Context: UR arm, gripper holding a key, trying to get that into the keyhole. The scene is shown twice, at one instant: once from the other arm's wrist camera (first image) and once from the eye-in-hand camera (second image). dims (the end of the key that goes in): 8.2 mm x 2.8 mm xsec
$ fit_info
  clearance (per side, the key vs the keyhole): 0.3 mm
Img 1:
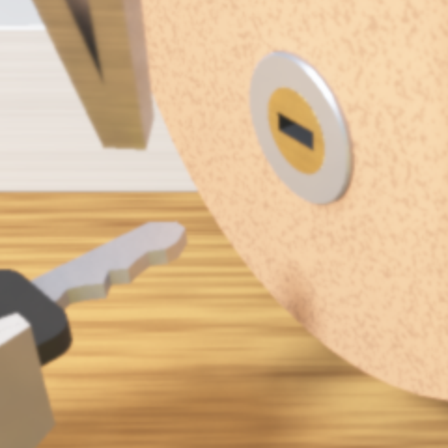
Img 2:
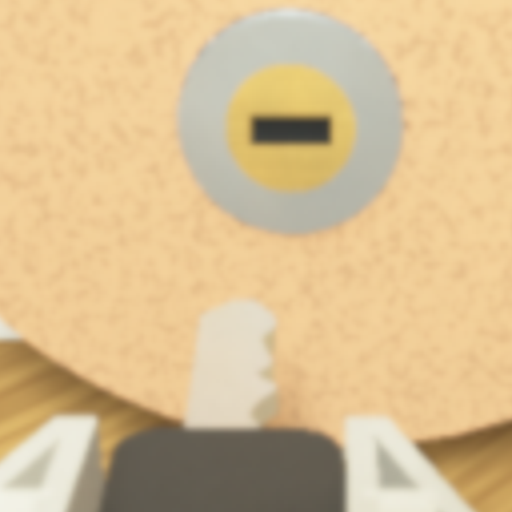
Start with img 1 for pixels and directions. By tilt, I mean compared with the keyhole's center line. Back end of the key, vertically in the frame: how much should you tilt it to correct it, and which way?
2°, up
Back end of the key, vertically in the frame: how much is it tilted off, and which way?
2°, down
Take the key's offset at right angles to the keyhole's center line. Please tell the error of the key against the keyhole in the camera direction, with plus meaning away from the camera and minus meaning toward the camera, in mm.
+10.3 mm
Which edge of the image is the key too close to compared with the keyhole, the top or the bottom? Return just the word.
bottom
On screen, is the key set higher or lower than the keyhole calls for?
lower
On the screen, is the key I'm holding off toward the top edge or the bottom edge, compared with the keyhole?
bottom
